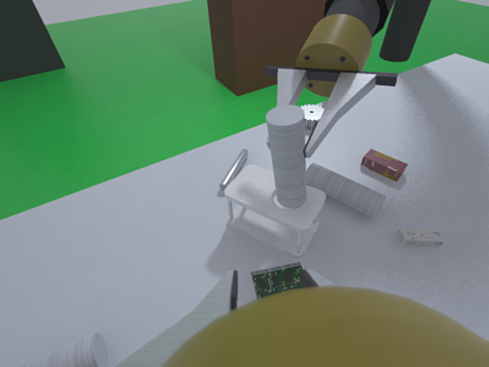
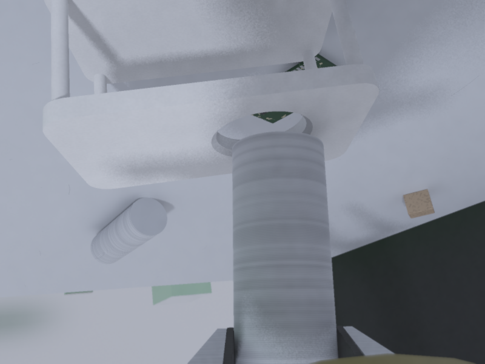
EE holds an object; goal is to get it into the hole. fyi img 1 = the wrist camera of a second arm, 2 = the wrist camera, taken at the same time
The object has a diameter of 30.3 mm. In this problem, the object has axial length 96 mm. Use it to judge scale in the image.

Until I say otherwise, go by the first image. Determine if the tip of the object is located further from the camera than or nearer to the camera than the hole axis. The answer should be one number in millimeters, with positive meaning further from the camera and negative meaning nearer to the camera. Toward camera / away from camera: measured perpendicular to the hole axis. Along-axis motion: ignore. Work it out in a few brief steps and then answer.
The first image: tip at (291, 196), hole at (287, 197)
The second image: tip at (277, 148), hole at (262, 136)
Let g be the gap along the axis, d the offset away from the first image's camera, and s the offset to the right in the first image
s ≈ 3.9 mm
In the first image it looks 1.4 mm out along the axis: 0.67 g + 0.74 d - 0.01 s = 1.4
In the second image it looks 4.8 mm out along the axis: 0.91 g - 0.41 d - 0.09 s = 4.8
Solving: g = 4.6 mm, d = -2.3 mm
=> -2.3
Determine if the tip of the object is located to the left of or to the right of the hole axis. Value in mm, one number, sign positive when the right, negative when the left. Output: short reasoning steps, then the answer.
Tip at (291, 196), hole at (287, 197)
Gap along the axis ≈ 4.7 mm
Pushed straight in, it lands at (291, 199)
Its miss has a component of 3.8 px to the right
Scale that way ≈ 0.97 px/mm
Offset = 3.8 / 0.97 = 3.9 mm
=> 3.9
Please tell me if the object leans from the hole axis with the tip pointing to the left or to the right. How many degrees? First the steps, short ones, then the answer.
Tip at (291, 196)
50 mm back along its center line: (288, 159)
If it were straight, that would be at (296, 159)
The difference has a component of 8.0 px to the left
At about 1.12 px/mm, that's 8.0 / 1.12 = 7.1 mm
Its back end leans asin(7.1 / 50) = 8° that way, so its tip points to the right
=> 8 deg right
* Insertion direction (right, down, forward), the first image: [0.03, 0.70, 0.71]
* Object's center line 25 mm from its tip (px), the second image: (280, 222)
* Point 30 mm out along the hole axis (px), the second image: (277, 223)
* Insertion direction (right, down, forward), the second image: [-0.14, -0.93, 0.34]
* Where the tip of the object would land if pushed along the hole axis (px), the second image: (275, 136)
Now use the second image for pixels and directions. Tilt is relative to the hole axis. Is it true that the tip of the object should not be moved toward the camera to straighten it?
Yes
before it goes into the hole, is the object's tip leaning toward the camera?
yes
